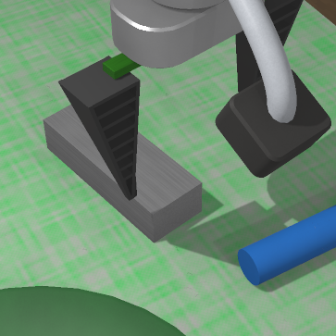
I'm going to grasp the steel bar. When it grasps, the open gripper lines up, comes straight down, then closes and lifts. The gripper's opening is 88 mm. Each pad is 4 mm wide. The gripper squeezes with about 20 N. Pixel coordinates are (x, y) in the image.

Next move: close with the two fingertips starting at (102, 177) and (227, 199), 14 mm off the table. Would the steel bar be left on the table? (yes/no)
yes
